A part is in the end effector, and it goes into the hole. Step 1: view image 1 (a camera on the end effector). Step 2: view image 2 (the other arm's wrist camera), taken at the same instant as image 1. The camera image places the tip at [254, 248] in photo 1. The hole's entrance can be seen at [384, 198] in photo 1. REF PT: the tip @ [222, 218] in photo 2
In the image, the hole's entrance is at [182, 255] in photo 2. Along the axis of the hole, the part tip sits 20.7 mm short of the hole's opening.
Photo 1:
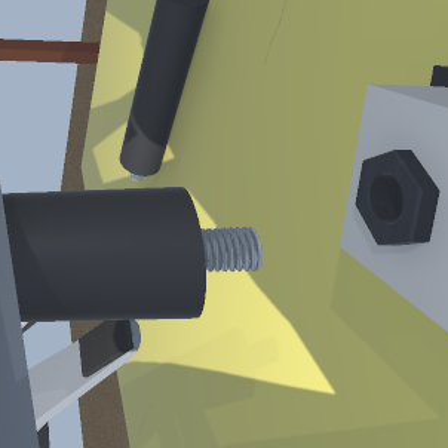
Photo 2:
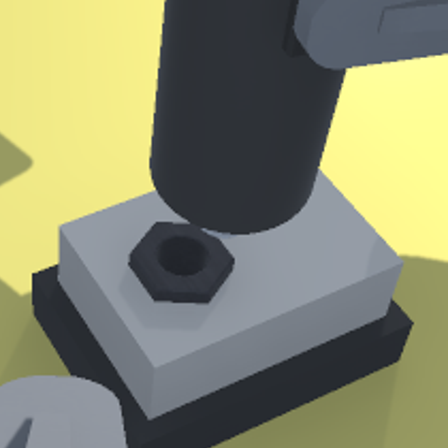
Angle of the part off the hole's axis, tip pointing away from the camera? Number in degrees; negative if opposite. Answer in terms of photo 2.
+7
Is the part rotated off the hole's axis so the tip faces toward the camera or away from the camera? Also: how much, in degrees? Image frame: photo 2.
away, 7°
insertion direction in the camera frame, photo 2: [-0.03, 0.66, 0.75]
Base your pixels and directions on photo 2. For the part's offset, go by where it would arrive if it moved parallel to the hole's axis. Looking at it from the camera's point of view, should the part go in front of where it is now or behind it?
behind
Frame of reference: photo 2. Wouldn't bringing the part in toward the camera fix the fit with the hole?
No
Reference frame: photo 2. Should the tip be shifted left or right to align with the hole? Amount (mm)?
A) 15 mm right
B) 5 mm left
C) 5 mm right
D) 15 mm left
B
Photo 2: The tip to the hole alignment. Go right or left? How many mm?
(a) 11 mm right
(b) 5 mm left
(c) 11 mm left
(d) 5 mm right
b
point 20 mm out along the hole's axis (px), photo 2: [193, 170]
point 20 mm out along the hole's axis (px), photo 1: [271, 194]
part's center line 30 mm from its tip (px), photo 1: [88, 253]
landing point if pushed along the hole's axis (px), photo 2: [208, 305]
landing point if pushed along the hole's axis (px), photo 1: [367, 252]
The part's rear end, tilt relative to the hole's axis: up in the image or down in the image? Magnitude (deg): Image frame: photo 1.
down, 4°
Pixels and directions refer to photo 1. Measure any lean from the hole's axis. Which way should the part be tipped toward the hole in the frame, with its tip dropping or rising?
dropping
